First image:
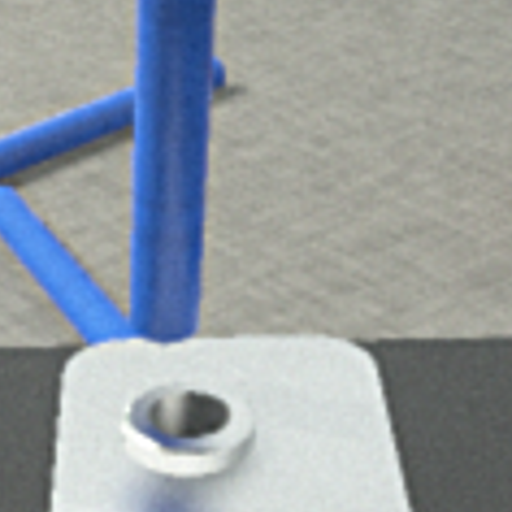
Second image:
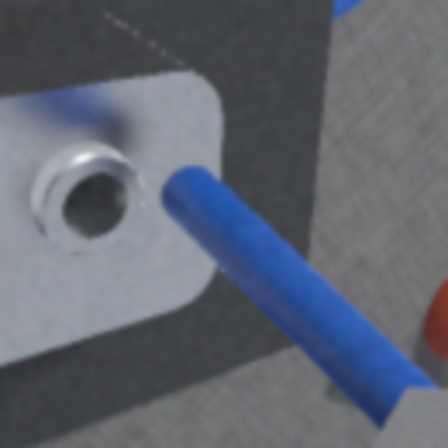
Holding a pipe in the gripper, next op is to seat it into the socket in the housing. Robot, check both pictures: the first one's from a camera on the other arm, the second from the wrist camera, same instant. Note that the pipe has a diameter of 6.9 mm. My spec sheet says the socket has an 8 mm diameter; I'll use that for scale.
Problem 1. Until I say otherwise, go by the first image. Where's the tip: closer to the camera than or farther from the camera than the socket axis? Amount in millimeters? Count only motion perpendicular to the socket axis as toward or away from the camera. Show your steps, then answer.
The first image: tip at (164, 323), socket at (189, 414)
The second image: tip at (188, 192), socket at (96, 206)
Let g be the gap along the axis, d the offset away from the first image's camera, and s the offset to the right in the first image
s ≈ -2.3 mm
In the first image it looks 8.8 mm out along the axis: 0.83 g + 0.55 d = 8.8
In the second image it looks -7.8 mm across the axis (down is positive): -0.75 d + 0.66 s = -7.8
Solving: g = 5.1 mm, d = 8.4 mm
Answer: 8.4 mm farther
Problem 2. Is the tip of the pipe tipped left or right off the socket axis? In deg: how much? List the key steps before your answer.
Tip at (164, 323)
30 mm back along its center line: (175, 42)
If it were straight, that would be at (158, 32)
The difference has a component of 17.1 px right
At about 11.32 px/mm, that's 17.1 / 11.32 = 1.5 mm
Its tail end leans asin(1.5 / 30) = 3° that way, so its tip points left
Answer: 3° left
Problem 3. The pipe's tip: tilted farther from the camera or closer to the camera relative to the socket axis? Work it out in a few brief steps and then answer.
If it were straight, the pipe would be seen about 60° from end-on
It's seen about 55° from end-on
Its tail end leans 60 - 55 = 5° closer to the camera, so its tip points farther from the camera
Answer: farther
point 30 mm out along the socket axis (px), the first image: (186, 121)
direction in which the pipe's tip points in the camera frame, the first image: [-0.04, 0.85, 0.52]
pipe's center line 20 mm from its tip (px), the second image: (288, 290)
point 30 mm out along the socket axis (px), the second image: (262, 345)
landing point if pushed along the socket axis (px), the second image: (162, 172)
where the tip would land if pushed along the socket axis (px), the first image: (165, 367)
